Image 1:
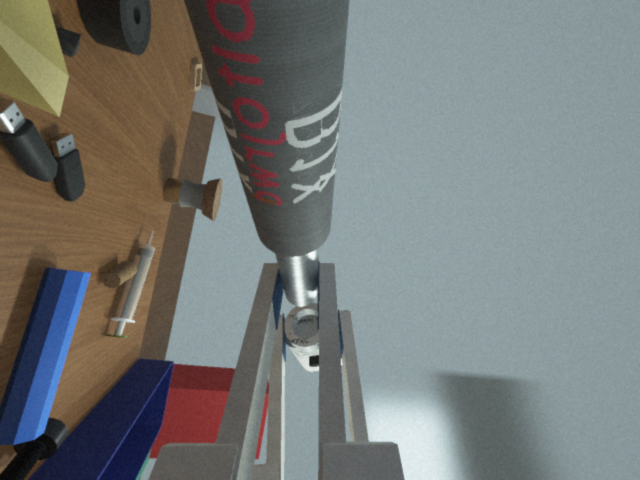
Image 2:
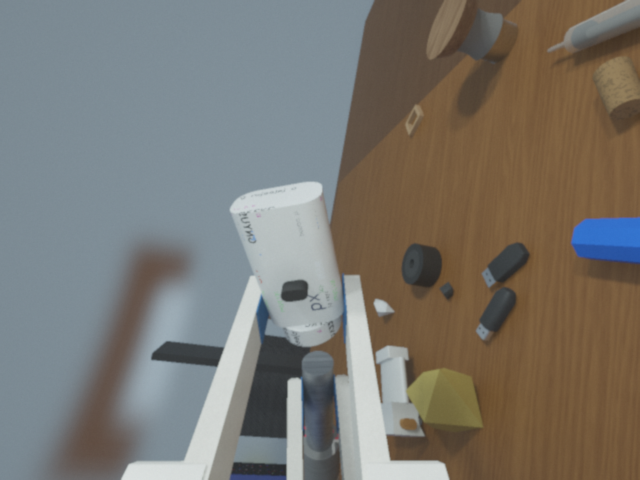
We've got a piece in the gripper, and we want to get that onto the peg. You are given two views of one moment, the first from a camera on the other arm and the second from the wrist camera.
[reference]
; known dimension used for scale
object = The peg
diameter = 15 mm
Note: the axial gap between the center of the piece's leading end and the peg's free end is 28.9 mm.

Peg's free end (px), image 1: (301, 290)
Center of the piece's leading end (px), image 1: (306, 323)
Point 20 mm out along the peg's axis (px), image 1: (302, 304)
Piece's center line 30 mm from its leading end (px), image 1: (316, 342)
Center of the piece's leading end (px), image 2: (312, 322)
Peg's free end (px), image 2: (317, 362)
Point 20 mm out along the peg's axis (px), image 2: (316, 328)
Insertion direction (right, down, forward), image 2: [0.01, 0.92, 0.38]
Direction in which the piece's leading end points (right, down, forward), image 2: [0.18, 0.85, 0.50]
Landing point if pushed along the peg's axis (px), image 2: (314, 374)
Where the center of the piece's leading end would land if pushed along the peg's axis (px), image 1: (305, 305)
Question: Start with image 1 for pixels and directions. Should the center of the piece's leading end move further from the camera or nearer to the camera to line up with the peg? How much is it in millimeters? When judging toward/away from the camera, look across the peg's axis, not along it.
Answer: Further, 7 mm
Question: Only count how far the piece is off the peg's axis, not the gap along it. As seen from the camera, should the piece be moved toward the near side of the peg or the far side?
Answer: far
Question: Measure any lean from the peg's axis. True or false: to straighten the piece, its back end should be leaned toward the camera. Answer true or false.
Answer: false
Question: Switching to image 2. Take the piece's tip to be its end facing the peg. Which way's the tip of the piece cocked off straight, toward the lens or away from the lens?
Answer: Away
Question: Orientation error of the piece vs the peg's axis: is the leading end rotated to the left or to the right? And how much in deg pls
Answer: Right, 10 degrees
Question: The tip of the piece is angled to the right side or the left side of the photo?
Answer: It is angled to the right side.
